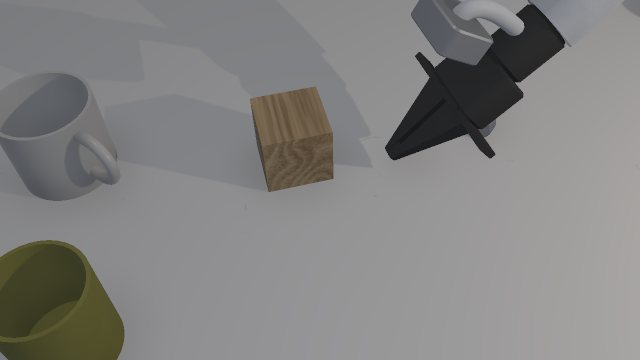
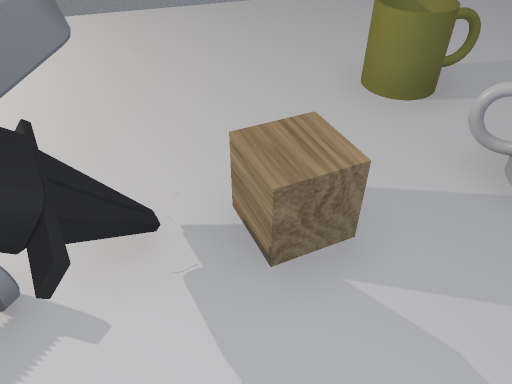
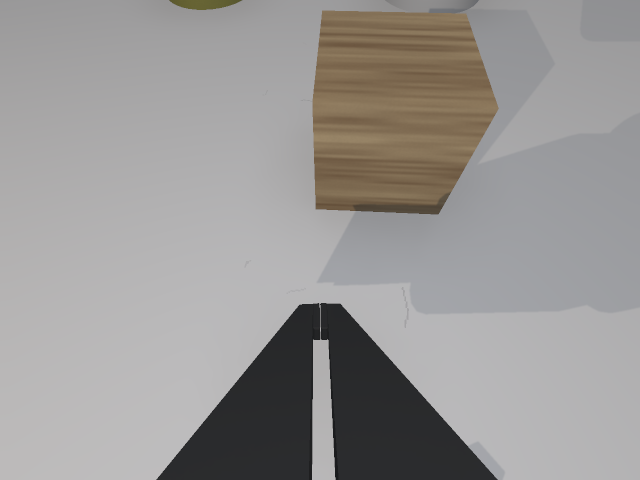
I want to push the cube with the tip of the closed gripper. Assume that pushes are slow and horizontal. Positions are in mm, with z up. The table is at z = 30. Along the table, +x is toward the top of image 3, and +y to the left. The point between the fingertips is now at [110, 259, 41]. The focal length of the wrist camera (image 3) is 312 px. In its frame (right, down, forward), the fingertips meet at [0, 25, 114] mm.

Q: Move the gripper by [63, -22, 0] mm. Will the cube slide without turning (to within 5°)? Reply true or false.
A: true
